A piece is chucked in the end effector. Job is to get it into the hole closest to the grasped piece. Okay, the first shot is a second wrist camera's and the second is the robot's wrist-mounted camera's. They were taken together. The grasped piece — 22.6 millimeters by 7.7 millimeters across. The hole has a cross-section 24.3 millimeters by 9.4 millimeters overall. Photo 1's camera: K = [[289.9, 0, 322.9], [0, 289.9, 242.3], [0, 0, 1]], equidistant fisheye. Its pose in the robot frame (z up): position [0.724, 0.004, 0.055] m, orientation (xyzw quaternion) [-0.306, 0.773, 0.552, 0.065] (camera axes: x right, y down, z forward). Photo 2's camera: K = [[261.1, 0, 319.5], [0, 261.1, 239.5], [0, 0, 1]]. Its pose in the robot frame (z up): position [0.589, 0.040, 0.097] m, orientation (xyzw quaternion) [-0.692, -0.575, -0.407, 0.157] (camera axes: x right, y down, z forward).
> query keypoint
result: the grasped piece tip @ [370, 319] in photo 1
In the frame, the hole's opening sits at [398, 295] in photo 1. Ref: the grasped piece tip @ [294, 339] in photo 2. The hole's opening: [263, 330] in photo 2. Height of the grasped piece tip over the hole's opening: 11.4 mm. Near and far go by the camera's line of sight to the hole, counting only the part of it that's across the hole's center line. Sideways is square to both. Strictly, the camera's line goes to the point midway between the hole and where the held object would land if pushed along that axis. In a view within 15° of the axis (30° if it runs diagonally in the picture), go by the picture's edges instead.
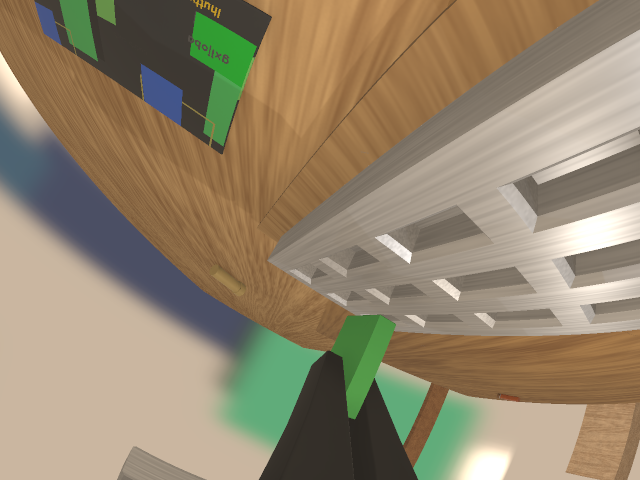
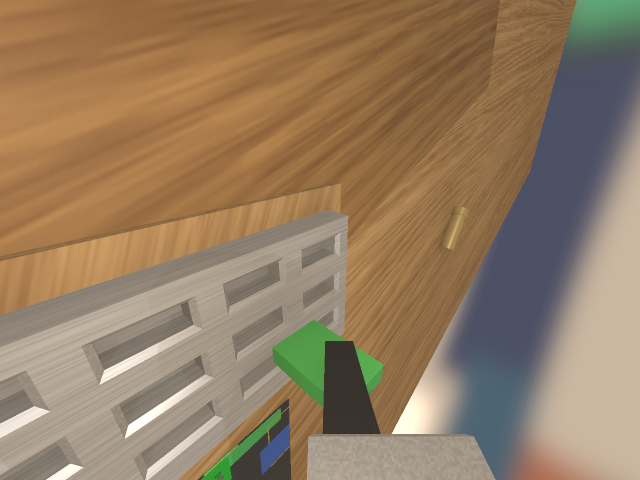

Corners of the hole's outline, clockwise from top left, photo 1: [371, 291], [411, 287], [429, 300], [388, 302]
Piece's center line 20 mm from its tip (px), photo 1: [348, 368]
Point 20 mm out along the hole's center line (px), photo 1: [377, 345]
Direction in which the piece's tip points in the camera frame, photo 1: [0.43, -0.81, 0.41]
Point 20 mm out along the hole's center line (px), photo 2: [296, 354]
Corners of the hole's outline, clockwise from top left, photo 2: [237, 337], [284, 307], [286, 324], [240, 355]
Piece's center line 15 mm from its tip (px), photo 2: [320, 359]
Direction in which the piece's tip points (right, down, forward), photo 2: [-0.72, -0.26, 0.64]
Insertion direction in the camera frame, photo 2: [-0.74, -0.25, 0.62]
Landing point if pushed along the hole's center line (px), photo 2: [277, 327]
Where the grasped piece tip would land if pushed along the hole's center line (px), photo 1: [381, 293]

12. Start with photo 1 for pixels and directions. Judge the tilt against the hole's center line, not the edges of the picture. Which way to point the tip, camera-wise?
Toward the camera.

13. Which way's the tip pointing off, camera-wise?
Away from the camera.

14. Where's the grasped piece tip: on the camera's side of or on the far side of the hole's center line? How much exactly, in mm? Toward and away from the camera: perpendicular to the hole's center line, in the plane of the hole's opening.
Far side, 4.4 mm

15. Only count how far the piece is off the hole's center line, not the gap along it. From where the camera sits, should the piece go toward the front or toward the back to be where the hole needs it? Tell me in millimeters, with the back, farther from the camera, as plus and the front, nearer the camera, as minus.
-4.4 mm

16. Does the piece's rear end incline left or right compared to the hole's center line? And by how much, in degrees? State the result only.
Right, 1 deg

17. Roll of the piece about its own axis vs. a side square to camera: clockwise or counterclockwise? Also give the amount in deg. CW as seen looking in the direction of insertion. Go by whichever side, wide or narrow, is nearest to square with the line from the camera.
Clockwise, 31 deg

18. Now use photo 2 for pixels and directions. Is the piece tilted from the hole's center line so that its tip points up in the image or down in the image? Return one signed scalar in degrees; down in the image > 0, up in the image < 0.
-2

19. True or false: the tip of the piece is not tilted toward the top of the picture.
False
